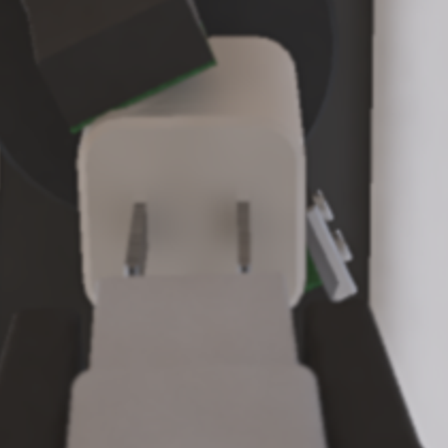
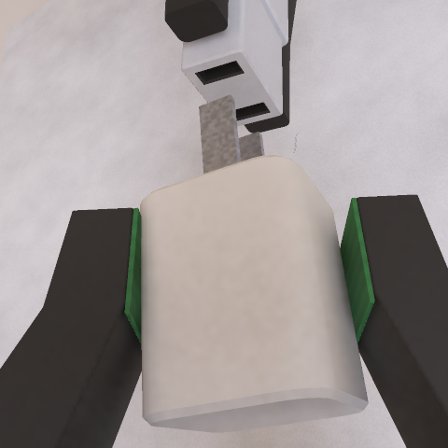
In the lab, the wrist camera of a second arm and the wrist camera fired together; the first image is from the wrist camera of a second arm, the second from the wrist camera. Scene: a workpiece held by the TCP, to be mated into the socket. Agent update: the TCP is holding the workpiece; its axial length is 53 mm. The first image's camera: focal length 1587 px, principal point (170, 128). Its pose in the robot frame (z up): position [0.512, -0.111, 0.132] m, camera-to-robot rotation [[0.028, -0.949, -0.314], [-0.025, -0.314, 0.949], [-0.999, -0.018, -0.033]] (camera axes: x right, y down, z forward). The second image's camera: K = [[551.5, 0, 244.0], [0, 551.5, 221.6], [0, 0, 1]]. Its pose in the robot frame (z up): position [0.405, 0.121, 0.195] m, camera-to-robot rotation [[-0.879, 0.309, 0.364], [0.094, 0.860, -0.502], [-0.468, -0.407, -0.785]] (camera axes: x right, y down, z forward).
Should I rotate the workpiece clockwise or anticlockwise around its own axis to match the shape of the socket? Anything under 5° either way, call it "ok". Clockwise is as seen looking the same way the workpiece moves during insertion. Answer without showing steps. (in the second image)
ok

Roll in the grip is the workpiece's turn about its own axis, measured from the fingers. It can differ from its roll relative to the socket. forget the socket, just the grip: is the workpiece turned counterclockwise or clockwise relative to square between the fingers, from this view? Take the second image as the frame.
counterclockwise

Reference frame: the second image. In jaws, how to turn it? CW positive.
+23°

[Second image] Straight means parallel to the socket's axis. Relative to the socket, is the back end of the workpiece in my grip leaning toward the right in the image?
Yes

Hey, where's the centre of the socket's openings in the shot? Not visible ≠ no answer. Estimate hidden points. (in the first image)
(192, 321)

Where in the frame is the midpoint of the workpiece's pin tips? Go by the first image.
(188, 289)

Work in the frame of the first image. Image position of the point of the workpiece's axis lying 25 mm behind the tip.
(193, 203)

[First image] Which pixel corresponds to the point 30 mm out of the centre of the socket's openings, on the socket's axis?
(188, 191)

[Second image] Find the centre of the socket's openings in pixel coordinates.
(234, 93)

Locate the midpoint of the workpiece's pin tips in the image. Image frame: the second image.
(231, 120)

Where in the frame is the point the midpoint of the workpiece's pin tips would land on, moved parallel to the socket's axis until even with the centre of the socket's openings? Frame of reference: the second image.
(232, 92)

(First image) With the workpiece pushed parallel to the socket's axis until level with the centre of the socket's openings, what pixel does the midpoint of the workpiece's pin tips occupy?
(189, 320)

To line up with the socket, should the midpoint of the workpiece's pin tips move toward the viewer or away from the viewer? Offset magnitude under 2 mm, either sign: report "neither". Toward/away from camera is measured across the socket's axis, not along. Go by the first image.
neither
